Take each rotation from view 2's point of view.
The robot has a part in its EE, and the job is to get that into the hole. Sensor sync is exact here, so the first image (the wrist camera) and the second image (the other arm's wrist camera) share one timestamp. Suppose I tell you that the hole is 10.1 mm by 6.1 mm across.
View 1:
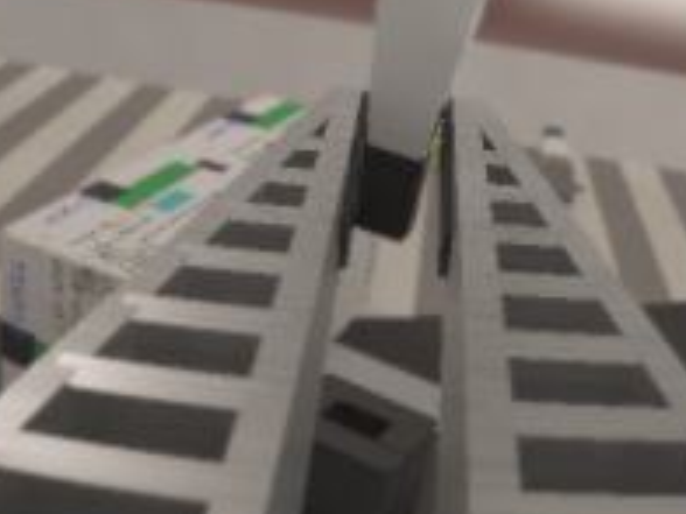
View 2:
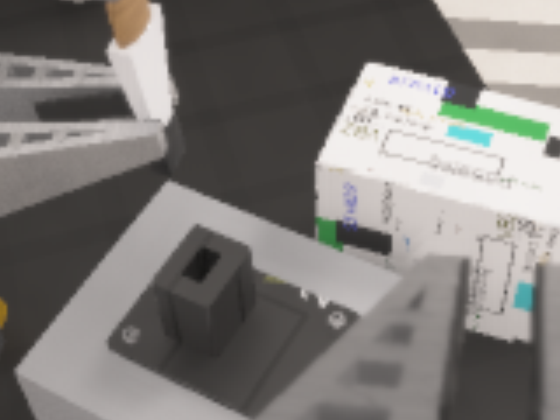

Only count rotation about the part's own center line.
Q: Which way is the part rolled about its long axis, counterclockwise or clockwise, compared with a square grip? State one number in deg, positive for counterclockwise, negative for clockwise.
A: -16
